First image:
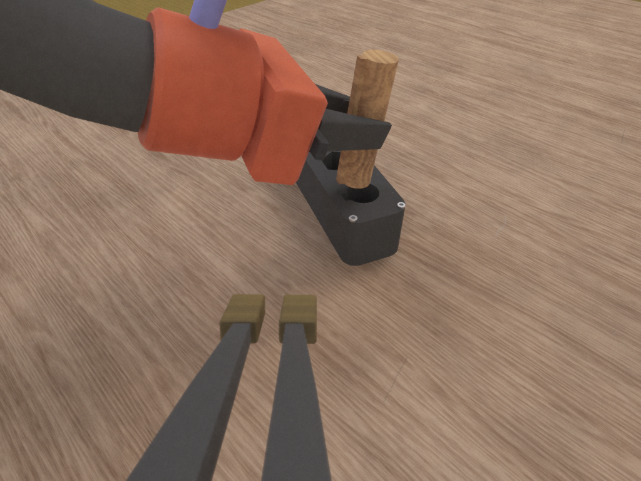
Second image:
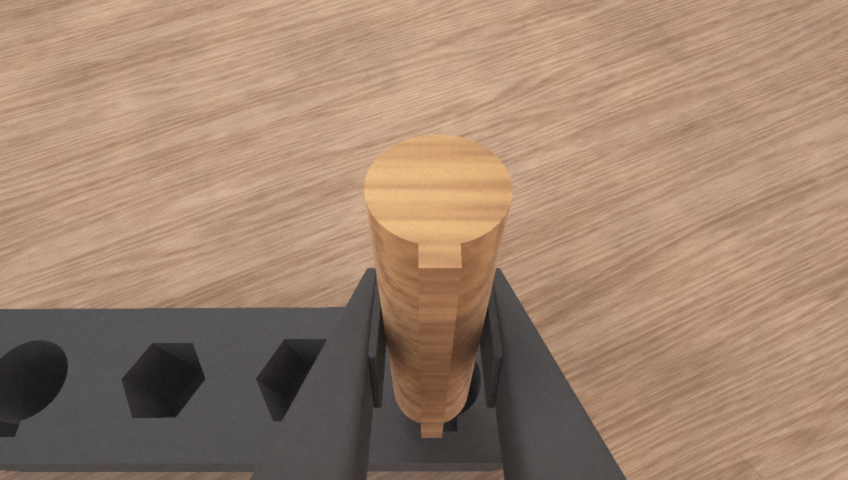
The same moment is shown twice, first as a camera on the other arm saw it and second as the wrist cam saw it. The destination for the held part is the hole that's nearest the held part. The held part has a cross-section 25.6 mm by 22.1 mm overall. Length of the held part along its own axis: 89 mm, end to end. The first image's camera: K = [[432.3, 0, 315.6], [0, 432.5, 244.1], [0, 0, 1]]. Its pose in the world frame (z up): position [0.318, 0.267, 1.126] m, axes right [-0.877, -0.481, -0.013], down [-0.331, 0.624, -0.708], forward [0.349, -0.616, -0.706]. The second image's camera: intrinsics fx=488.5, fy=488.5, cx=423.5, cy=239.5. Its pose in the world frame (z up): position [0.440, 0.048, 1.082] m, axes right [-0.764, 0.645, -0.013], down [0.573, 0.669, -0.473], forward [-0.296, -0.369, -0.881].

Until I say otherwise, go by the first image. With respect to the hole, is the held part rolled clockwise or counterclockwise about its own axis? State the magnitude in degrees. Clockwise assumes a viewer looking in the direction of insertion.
0 deg

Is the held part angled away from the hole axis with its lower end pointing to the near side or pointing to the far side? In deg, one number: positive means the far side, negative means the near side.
-3

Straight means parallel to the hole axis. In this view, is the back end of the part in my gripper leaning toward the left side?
No

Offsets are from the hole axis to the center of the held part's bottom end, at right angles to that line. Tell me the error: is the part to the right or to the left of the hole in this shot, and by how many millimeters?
To the left, 6.1 millimeters

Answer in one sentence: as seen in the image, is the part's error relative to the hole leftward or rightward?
Its error is leftward.

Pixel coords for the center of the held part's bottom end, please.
(355, 179)

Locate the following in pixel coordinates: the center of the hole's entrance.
(362, 192)

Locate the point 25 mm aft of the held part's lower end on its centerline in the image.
(361, 150)

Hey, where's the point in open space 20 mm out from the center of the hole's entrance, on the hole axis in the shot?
(364, 170)

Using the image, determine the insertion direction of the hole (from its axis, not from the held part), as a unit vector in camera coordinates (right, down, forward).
[0.01, 0.71, 0.71]

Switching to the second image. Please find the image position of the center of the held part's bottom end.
(431, 386)

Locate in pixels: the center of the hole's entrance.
(442, 378)

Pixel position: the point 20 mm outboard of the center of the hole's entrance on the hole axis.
(443, 362)

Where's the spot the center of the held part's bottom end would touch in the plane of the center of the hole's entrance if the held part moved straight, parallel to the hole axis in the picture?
(431, 394)

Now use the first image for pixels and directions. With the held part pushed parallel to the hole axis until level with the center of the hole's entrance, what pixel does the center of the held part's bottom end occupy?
(354, 191)

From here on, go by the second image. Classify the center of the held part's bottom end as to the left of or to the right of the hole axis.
left
